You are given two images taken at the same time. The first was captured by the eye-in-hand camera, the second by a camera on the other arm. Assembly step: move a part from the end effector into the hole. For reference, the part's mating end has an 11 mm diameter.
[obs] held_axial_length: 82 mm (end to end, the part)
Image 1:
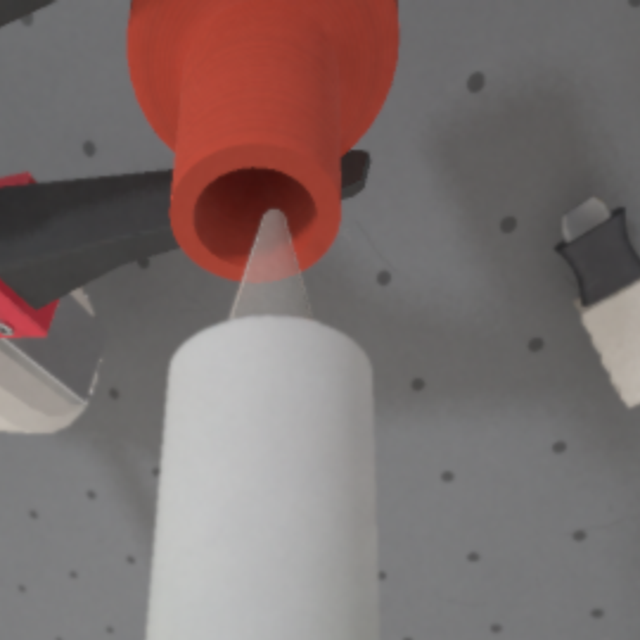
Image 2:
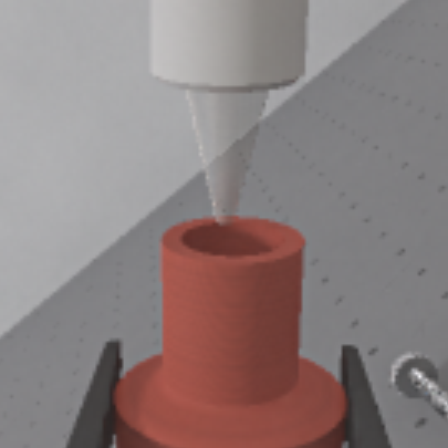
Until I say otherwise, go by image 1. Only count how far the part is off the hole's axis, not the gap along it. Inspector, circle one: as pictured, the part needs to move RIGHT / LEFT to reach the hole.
Left
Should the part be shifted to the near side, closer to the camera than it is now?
No
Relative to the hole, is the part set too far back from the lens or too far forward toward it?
Too far forward toward the lens, 2 mm.
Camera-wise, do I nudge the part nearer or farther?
farther
